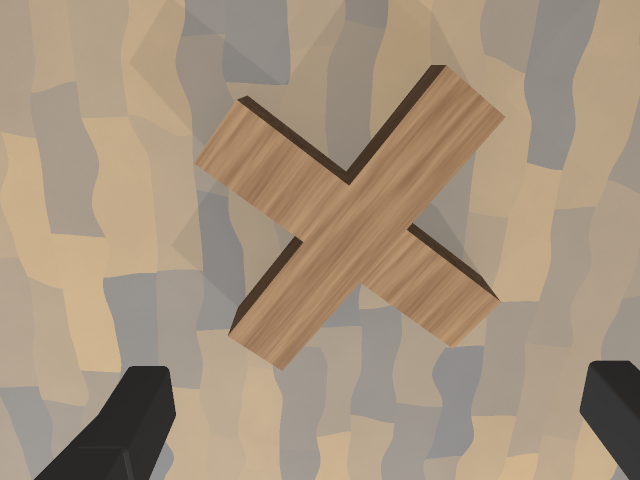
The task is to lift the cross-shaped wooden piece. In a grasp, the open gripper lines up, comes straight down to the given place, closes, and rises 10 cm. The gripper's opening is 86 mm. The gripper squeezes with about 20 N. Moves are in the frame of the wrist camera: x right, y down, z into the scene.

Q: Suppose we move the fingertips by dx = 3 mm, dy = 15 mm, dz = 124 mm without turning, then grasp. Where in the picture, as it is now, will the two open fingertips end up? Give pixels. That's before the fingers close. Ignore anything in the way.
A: [260, 340] and [443, 338]

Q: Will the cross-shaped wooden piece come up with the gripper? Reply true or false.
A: false

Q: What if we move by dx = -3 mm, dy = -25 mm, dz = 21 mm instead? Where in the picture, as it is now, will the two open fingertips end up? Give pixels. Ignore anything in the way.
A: [186, 266] and [523, 261]
